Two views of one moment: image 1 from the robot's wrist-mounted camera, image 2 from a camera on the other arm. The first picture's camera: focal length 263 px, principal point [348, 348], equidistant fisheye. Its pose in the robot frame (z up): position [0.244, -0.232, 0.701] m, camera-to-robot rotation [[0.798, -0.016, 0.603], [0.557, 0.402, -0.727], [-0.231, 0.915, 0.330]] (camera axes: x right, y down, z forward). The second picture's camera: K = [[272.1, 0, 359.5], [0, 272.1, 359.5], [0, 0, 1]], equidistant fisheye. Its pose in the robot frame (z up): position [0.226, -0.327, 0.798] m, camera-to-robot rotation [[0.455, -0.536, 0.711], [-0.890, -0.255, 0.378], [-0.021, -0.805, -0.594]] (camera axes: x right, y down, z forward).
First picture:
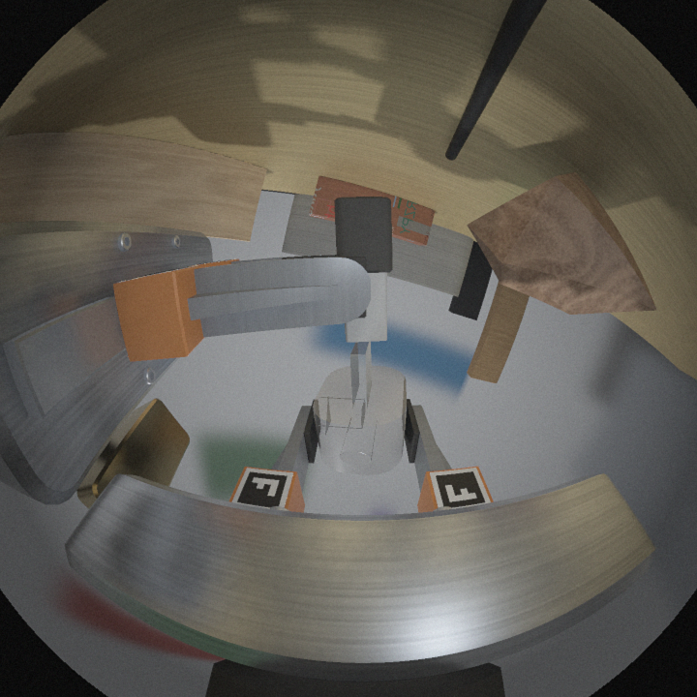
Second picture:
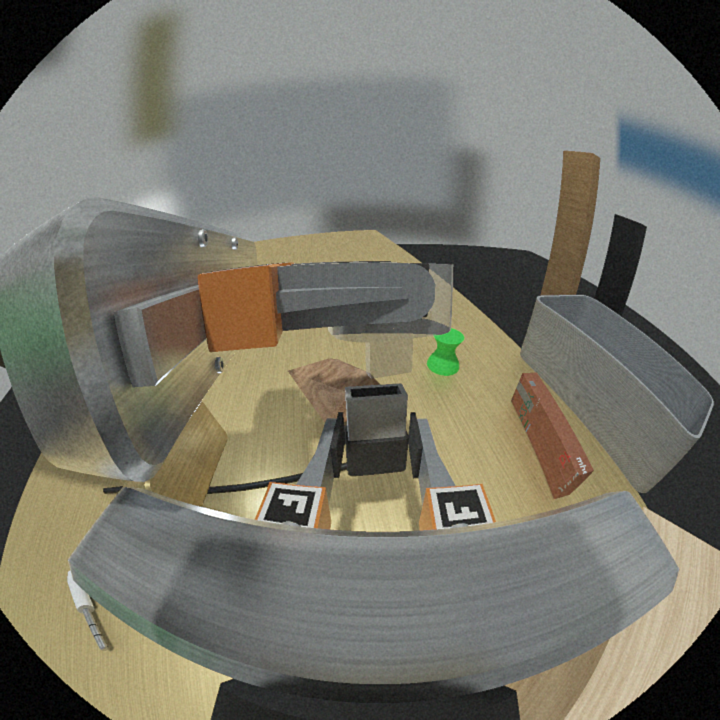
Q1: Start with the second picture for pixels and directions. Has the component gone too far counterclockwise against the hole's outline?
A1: Yes
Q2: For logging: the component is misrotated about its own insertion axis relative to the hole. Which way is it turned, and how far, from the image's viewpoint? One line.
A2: counterclockwise 12 degrees
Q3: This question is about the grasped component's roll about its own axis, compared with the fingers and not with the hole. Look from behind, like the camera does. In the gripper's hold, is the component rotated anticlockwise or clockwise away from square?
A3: It's rotated anticlockwise by 8 degrees.
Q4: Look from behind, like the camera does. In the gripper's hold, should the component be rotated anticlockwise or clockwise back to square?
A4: It should be rotated clockwise by 8 degrees.
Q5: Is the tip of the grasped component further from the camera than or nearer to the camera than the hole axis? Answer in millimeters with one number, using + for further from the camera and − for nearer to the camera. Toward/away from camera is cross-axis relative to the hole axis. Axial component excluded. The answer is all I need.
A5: +0.5
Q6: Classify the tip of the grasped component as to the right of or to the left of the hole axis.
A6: right
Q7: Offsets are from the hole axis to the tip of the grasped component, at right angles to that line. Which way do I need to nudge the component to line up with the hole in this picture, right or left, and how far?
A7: Left, 5.4 mm
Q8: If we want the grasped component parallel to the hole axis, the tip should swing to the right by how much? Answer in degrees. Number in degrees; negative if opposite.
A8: 0
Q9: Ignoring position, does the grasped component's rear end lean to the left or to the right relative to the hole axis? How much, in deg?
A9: 0 degrees
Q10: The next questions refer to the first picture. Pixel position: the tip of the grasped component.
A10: [361, 345]
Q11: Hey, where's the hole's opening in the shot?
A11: [363, 328]
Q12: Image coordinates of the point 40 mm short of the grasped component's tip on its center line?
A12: [363, 433]
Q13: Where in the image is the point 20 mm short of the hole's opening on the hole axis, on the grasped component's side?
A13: [364, 382]
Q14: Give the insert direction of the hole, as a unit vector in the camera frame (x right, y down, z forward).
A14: [-0.04, -0.93, -0.37]
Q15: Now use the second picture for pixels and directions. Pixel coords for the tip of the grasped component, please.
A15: [389, 373]
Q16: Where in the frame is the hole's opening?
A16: [375, 391]
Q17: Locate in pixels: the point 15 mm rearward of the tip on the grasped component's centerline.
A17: [389, 336]
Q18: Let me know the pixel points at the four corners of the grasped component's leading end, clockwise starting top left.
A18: [367, 374], [405, 368], [410, 372], [371, 378]
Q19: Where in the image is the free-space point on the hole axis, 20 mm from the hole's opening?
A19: [375, 343]
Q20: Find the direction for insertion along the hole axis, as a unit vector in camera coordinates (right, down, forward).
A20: [0.03, 0.93, 0.36]
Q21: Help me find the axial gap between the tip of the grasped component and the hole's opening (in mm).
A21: 7.8 mm
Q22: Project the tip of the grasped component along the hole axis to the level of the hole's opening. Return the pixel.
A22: [388, 390]
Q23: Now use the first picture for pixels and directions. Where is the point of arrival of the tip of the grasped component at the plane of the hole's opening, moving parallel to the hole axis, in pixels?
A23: [360, 324]
